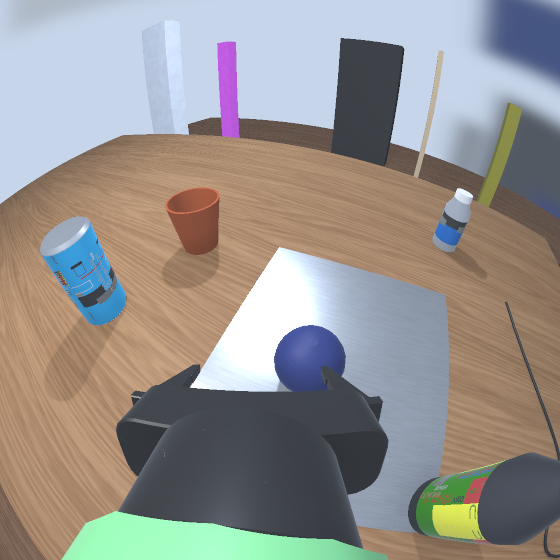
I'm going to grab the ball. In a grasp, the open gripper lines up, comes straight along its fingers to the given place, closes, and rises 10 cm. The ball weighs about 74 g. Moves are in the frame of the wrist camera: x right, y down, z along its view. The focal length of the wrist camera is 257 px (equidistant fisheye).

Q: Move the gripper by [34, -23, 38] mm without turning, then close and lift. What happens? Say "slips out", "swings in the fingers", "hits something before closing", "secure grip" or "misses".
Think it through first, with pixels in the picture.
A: Open fingertips: [256, 325] and [355, 324]
Their height above the table: 68 mm
Way in: clear.
Between the pads: nothing. They close 7 mm to the side of it.
Answer: misses

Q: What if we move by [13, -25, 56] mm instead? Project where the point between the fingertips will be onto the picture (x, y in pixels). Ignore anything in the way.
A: [280, 318]

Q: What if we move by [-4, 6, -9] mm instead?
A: [251, 383]

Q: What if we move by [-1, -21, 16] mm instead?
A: [259, 332]

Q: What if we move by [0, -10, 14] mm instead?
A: [261, 350]

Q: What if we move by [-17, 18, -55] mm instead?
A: [215, 441]

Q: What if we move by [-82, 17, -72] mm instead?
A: [86, 432]

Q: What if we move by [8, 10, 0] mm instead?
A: [272, 385]

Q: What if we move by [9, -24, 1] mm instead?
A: [274, 333]
